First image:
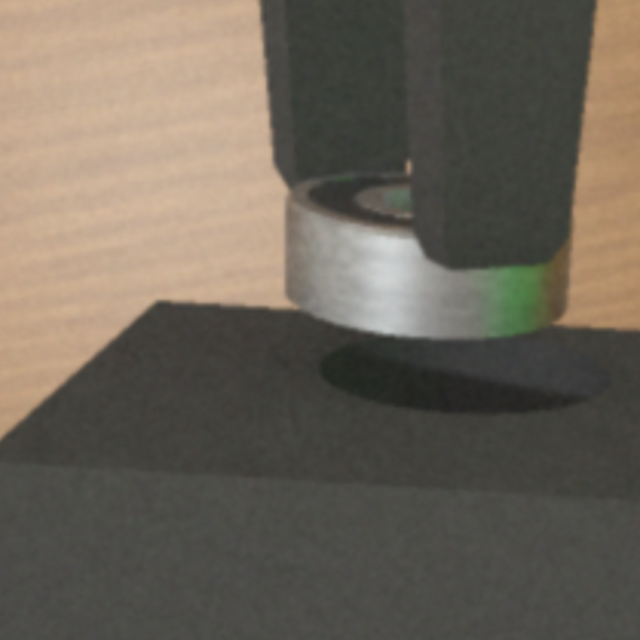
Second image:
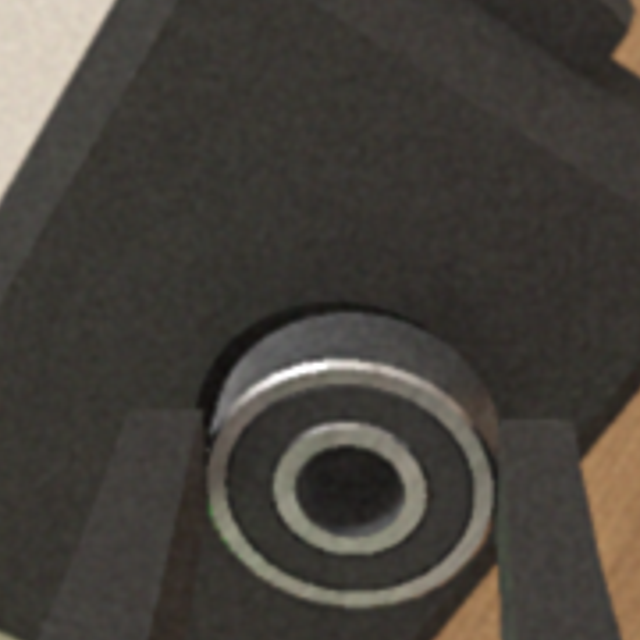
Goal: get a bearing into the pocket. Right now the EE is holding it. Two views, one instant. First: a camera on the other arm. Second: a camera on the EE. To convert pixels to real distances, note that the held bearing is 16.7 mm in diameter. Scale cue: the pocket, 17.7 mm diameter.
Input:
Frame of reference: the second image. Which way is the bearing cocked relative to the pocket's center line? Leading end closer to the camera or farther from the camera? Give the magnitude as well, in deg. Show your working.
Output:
If it were straight, the bearing would be seen about 32° from end-on
It's seen about 33° from end-on
Its back end leans 33 - 32 = 1° farther from the camera, so its leading end points closer to the camera
=> Closer, 1°
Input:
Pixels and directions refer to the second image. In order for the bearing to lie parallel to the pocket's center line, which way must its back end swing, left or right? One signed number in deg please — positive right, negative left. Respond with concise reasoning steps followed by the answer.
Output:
Leading end at (357,438)
10 mm back along its center line: (343,536)
If it were straight, that would be at (351,535)
The difference has a component of 8.0 px left
At about 18.35 px/mm, that's 8.0 / 18.35 = 0.4 mm
Its back end leans asin(0.4 / 10) = 2° that way, so its leading end points right
=> 2
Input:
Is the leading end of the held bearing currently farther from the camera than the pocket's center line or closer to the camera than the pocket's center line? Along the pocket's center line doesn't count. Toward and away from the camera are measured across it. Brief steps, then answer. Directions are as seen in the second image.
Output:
The second image: leading end at (357,438), pocket at (339,429)
The first image: leading end at (427,296), pocket at (466,370)
Let g be the gap along the axis, d the offset away from the second image's camera, and s the offset to the right in the second image
s ≈ 1.1 mm
In the second image it looks 0.4 mm out along the axis: 0.52 g + 0.85 d - 0.01 s = 0.4
In the first image it looks 4.3 mm out along the axis: 0.96 g + 0.11 d + 0.25 s = 4.3
Solving: g = 4.4 mm, d = -2.2 mm
=> Closer
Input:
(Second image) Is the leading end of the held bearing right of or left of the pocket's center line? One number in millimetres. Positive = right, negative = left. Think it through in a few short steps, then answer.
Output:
Leading end at (357,438), pocket at (339,429)
Gap along the axis ≈ 4.4 mm
Pushed straight in, it lands at (360,400)
Its miss has a component of 18.5 px right
Scale that way ≈ 16.4 px/mm
Offset = 18.5 / 16.4 = 1.1 mm
=> 1.1
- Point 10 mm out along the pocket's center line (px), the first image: (470,204)
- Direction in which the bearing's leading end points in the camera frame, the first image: [-0.09, 0.90, 0.43]
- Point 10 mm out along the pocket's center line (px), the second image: (332,521)
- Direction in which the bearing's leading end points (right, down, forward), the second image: [0.03, -0.57, 0.82]
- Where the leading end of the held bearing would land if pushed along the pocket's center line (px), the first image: (426,368)
